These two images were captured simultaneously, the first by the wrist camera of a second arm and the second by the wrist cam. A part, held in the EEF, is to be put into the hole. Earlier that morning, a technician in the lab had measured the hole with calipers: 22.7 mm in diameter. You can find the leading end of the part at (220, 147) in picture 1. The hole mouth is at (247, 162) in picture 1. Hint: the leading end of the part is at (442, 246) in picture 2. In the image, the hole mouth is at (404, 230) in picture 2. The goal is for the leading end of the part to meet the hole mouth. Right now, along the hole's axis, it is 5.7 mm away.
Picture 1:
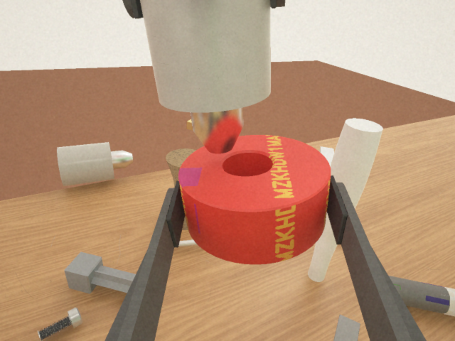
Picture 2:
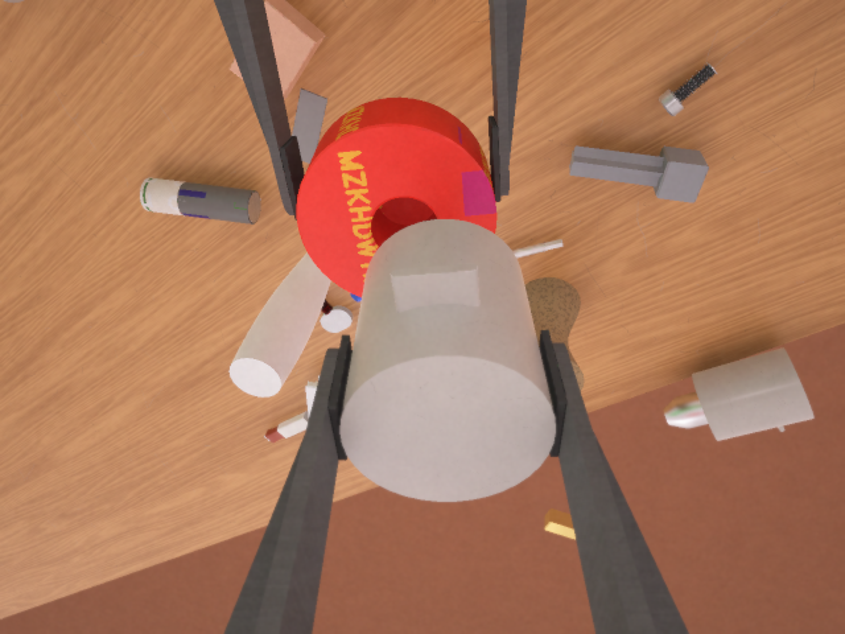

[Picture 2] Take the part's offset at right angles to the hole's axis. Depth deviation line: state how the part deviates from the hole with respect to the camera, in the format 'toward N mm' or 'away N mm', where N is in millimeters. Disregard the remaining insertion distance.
away 2 mm

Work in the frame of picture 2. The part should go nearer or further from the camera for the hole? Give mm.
Nearer, 2 mm.

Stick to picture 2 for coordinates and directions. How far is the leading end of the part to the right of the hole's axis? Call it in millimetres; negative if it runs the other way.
+12

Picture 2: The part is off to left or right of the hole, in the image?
Right
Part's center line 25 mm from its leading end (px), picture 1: (214, 93)
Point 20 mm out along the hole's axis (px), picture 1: (245, 120)
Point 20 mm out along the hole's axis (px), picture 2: (402, 262)
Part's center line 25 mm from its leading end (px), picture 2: (443, 290)
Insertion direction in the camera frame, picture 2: [0.01, -0.60, 0.80]
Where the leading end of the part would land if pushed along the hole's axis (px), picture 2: (442, 237)
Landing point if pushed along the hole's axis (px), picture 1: (221, 158)
